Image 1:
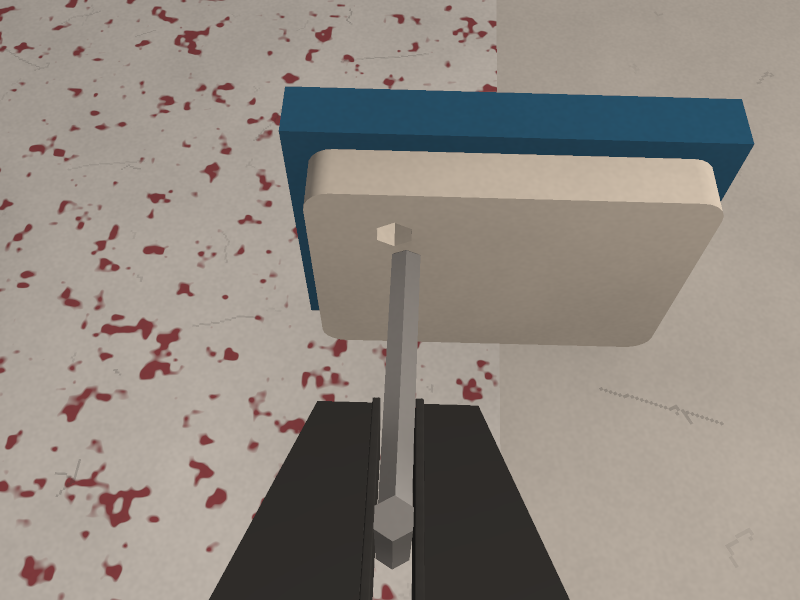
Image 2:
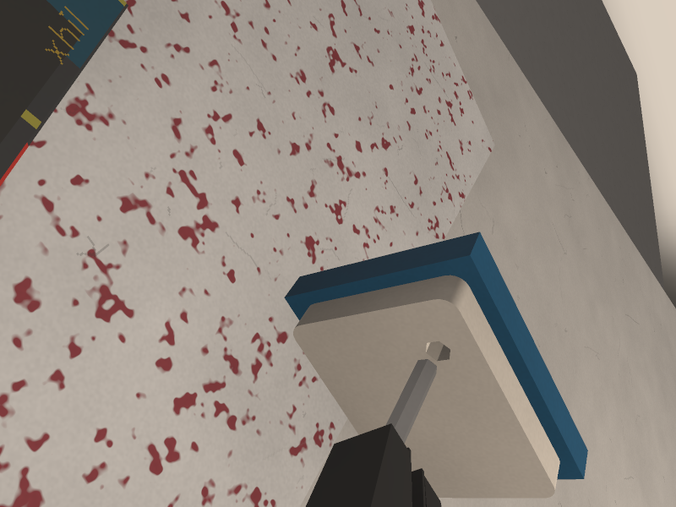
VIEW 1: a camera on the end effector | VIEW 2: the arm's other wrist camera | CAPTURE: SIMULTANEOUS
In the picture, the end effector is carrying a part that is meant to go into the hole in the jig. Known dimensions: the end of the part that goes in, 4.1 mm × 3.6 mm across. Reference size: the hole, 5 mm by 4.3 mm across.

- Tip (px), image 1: (406, 257)
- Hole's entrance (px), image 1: (394, 234)
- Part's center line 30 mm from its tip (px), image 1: (395, 495)
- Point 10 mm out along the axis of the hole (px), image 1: (391, 303)
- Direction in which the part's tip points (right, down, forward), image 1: [0.03, -0.87, 0.49]
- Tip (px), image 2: (427, 366)
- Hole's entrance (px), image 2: (438, 351)
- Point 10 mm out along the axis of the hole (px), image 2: (421, 391)
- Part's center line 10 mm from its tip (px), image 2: (408, 406)
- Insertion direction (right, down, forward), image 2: [0.38, -0.56, 0.74]
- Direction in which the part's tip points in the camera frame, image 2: [0.41, -0.55, 0.73]
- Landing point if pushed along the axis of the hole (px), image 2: (430, 359)
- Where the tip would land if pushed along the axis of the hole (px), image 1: (406, 245)
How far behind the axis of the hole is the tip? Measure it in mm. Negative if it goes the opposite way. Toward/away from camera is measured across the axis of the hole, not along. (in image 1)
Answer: 2.3
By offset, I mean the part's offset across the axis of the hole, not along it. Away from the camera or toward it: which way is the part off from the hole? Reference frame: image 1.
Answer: away
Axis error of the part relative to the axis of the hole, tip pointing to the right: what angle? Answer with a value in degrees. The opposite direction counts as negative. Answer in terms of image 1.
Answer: 1
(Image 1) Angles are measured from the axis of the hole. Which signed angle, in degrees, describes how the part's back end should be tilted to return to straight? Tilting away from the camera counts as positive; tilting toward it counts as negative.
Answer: -2°
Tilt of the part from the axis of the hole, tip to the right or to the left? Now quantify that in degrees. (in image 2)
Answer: Right, 2 degrees
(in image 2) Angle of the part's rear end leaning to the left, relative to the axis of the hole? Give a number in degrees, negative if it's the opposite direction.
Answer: 2
